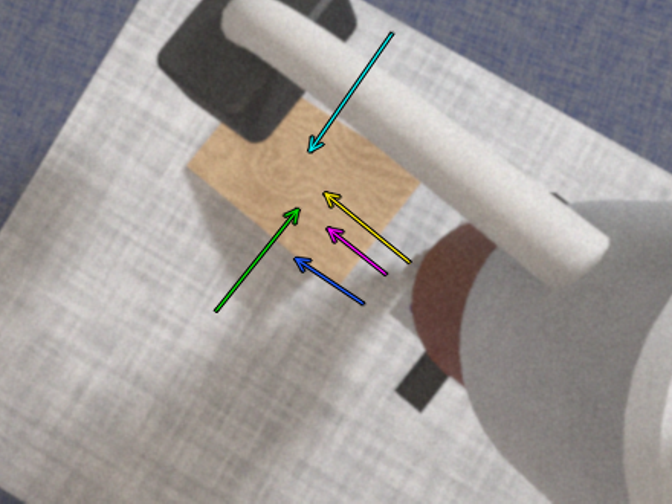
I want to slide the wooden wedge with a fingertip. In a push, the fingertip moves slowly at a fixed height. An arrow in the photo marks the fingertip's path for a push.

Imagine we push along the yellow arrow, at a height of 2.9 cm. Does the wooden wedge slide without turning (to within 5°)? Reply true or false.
true
